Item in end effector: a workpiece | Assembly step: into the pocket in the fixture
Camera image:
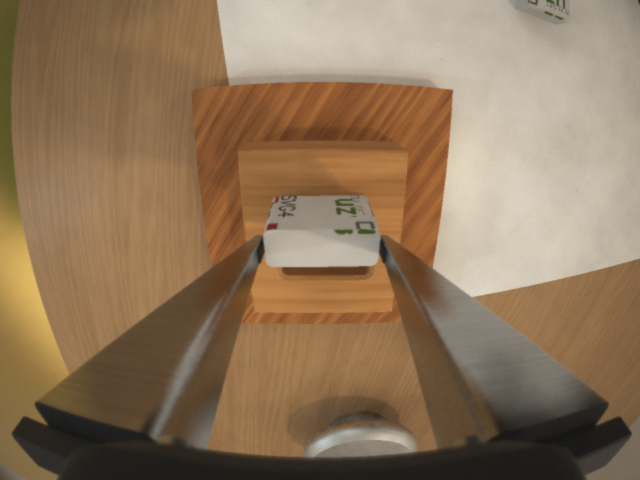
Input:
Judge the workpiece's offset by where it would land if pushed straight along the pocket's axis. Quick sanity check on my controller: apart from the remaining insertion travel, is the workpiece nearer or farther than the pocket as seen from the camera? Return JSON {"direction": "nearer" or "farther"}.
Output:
{"direction": "nearer"}
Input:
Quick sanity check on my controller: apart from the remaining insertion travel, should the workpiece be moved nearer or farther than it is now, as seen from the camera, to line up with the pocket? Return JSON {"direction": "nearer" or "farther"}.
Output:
{"direction": "farther"}
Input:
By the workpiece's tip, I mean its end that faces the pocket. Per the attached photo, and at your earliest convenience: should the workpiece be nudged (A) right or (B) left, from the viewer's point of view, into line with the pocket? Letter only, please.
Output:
A
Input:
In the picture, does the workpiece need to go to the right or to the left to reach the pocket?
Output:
It needs to go to the right.
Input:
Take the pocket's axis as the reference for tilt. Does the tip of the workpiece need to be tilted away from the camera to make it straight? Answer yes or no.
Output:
yes
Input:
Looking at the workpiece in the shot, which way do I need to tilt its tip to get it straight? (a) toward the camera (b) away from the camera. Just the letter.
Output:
b
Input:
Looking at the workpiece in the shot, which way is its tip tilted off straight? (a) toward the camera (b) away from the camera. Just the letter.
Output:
a
